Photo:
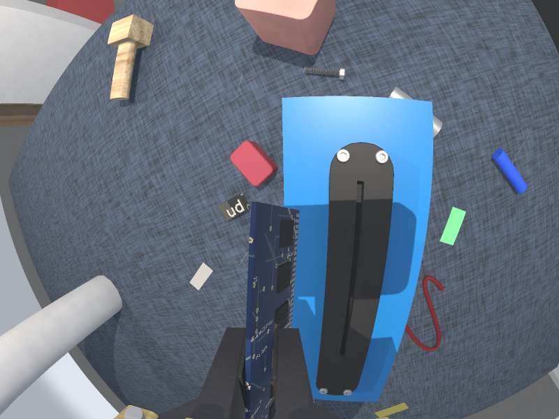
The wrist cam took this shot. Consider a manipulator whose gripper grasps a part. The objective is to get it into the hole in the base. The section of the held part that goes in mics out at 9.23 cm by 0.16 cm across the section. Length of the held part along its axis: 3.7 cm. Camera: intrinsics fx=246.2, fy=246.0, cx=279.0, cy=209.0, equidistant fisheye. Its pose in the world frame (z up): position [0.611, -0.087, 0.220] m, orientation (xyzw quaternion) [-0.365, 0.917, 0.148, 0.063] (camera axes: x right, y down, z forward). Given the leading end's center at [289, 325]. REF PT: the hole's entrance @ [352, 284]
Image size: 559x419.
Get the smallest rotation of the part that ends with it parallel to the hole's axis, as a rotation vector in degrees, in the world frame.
[-7, -16, 0]
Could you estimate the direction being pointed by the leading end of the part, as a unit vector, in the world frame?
[-0.28, 0.12, -0.95]
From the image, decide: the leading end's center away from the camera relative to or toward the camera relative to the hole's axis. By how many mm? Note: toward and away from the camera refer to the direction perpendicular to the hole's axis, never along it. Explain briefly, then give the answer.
Leading end at [289, 325], hole at [352, 284]
Gap along the axis ≈ 22.9 mm
Pushed straight in, it lands at [298, 295]
Its miss has a component of 15.8 px away from the camera
Scale that way ≈ 1.8 px/mm
Offset = 15.8 / 1.8 = 8.8 mm
=> 8.8 mm away
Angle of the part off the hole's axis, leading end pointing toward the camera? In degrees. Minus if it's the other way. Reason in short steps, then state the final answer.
Leading end at [289, 325]
30 mm back along its center line: [258, 362]
If it were straight, that would be at [270, 383]
The difference has a component of 15.6 px toward the camera
At about 1.93 px/mm, that's 15.6 / 1.93 = 8.1 mm
Its rear end leans asin(8.1 / 30) = 16° that way, so its leading end points away from the camera
=> -16
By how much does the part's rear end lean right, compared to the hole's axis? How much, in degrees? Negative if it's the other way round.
-8
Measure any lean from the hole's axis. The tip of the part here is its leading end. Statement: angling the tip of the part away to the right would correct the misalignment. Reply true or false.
false
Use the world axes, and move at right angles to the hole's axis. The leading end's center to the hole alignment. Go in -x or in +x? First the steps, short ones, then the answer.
Move right ≈ 24.6 mm, along [-0.75, -0.66, 0.00]
Move away from the camera ≈ -8.8 mm, along [-0.66, 0.75, 0.00]
x: 24.6 × -0.75 + -8.8 × -0.66 = -12.6 mm
=> -x
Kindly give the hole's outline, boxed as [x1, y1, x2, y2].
[339, 183, 364, 353]
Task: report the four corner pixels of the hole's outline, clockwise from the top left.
[356, 183], [364, 183], [344, 353], [339, 353]
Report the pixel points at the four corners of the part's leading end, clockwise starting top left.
[295, 216], [299, 216], [284, 404], [281, 404]
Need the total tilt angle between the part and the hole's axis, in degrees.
17
